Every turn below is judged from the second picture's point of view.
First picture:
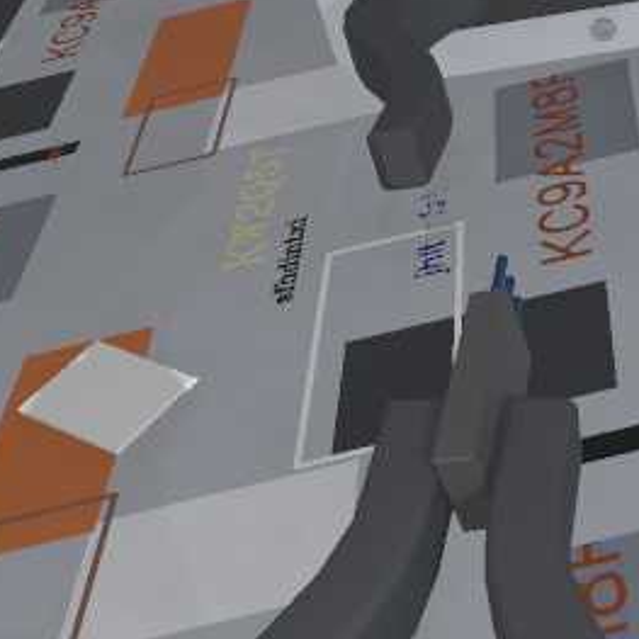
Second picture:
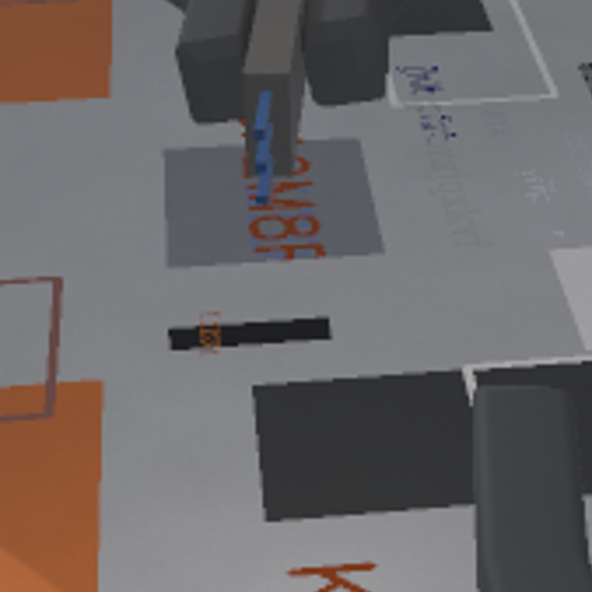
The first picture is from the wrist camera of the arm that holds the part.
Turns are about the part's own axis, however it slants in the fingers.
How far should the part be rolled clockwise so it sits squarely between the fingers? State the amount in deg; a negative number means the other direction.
-9.5
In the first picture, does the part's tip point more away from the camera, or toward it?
away
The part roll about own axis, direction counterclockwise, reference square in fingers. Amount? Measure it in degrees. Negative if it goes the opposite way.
-9.5
